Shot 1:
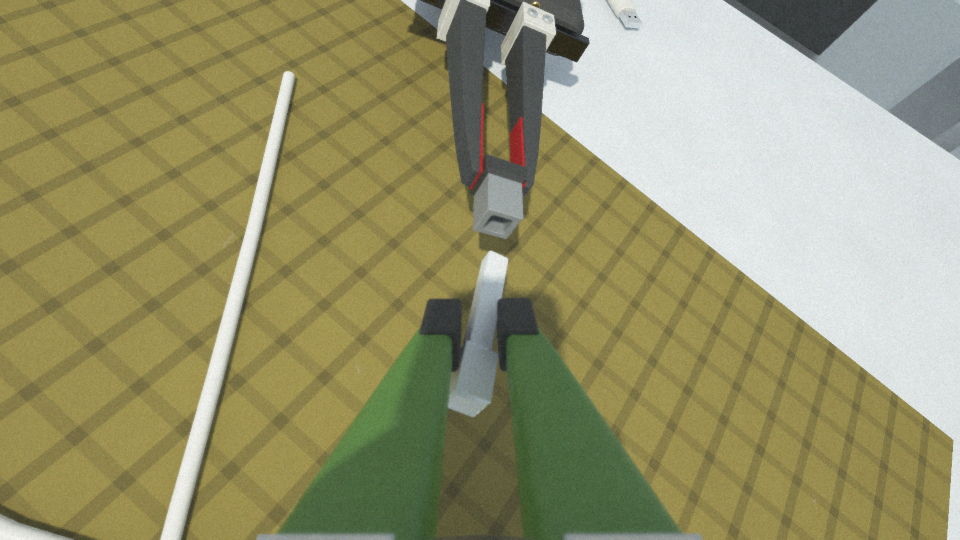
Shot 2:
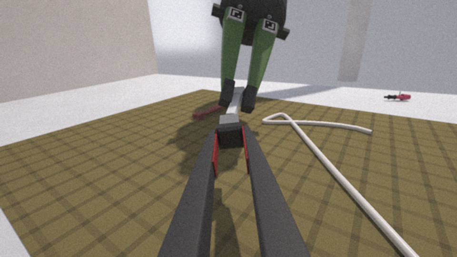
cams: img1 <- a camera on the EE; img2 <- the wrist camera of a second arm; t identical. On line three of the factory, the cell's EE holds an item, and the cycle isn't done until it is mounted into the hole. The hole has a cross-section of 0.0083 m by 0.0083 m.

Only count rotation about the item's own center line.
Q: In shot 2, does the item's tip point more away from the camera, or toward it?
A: Toward
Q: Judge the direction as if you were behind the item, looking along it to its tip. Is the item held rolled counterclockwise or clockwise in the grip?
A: Clockwise
